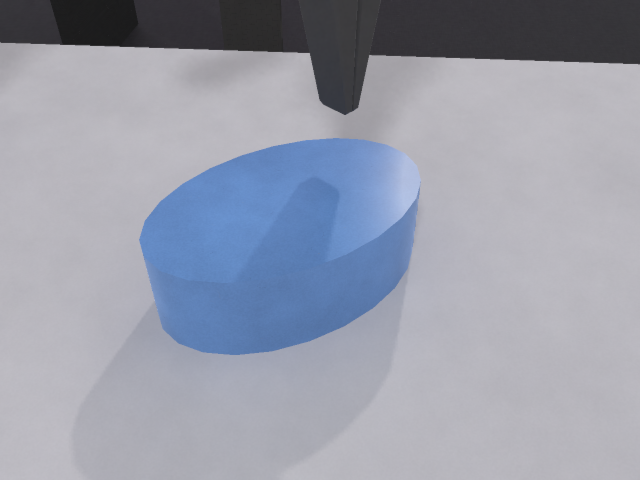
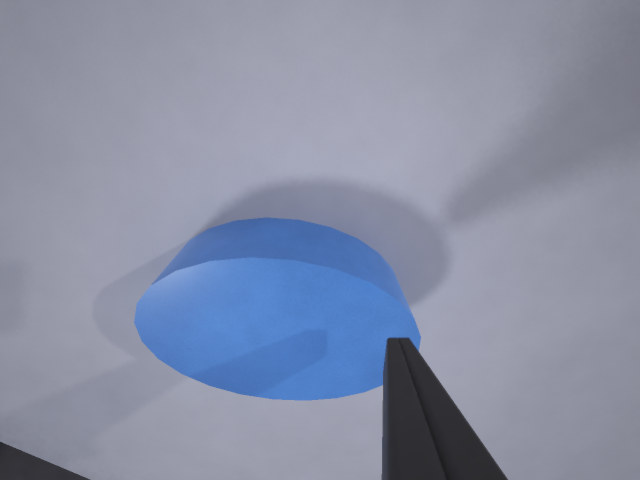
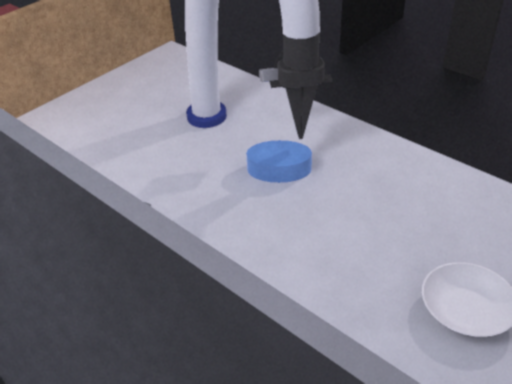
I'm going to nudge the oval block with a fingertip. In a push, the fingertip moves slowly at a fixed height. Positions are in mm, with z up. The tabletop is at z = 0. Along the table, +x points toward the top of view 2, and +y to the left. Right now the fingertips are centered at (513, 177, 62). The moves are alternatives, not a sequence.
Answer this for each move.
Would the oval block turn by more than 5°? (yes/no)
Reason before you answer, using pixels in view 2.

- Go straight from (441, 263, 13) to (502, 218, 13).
Center of mass: (286, 309)
Path: (224, 375) to (292, 294)
The line of the push goes through the center of mass.
That leaves almost no lever to turn it.
Answer: no

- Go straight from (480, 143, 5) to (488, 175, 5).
Center of mass: (286, 309)
Path: (421, 314) to (368, 305)
The line of the push goes through the center of mass.
That leaves almost no lever to turn it.
Answer: no

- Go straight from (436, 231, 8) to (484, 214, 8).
Center of mass: (286, 309)
Path: (276, 372) to (302, 314)
Looking along the push, its line passes 12 mm right of the center of mass.
Pushing on the right turns it counterclockwise.
Answer: yes
